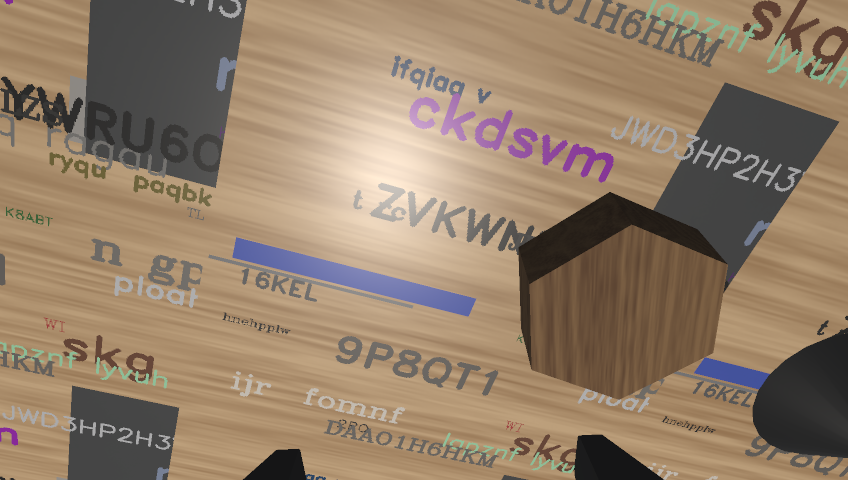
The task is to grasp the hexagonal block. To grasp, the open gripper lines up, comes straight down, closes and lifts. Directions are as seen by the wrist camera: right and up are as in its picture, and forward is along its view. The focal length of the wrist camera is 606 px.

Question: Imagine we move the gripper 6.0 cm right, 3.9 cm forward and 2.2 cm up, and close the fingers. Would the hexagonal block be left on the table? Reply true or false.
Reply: false

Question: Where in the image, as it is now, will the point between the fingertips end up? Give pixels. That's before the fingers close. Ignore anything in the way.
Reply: (628, 345)

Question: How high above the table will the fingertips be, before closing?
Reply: 1.3 cm

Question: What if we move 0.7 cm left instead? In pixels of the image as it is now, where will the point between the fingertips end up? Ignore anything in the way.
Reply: (410, 459)

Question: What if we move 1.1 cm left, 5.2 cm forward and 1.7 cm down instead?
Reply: (403, 454)

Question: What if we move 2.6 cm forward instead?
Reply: (437, 426)
